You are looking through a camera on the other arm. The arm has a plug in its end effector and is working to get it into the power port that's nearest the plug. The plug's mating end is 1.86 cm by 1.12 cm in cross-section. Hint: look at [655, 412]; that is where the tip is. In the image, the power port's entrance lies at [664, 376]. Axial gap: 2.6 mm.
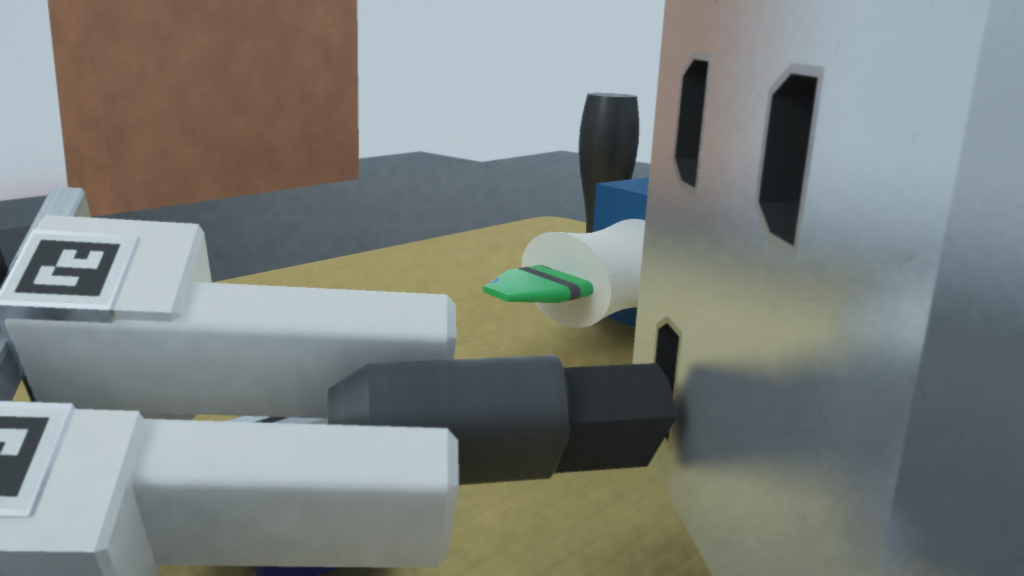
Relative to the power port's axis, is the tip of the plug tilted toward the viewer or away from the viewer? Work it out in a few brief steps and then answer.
Tip at [655, 412]
30 mm back along its center line: [476, 422]
If it were straight, that would be at [475, 414]
The difference has a component of 0.8 px toward the viewer
At about 0.54 px/mm, that's 0.8 / 0.54 = 1.5 mm
Its tail end leans asin(1.5 / 30) = 3° that way, so its tip points away from the viewer
So: away
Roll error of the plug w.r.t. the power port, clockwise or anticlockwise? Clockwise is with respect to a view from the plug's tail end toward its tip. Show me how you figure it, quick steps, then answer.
Across its tip, its midline runs from [648, 382] to [663, 442]
Matched to the power port, that would run from [644, 398] to [667, 427]
So it's rolled about 37° clockwise
So: clockwise
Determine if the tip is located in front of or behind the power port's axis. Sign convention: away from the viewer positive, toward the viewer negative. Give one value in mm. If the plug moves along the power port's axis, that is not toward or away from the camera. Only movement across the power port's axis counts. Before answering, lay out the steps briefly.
Tip at [655, 412], power port at [664, 376]
Gap along the axis ≈ 2.6 mm
Pushed straight in, it lands at [670, 411]
Its miss has a component of 5.6 px toward the viewer
Scale that way ≈ 1.77 px/mm
Offset = 5.6 / 1.77 = 3.2 mm
So: -3.2
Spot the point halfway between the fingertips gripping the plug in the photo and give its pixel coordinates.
[452, 425]
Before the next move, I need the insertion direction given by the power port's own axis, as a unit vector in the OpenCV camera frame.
[0.99, 0.01, 0.12]
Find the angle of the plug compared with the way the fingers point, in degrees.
6
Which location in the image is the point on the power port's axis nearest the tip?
[649, 376]
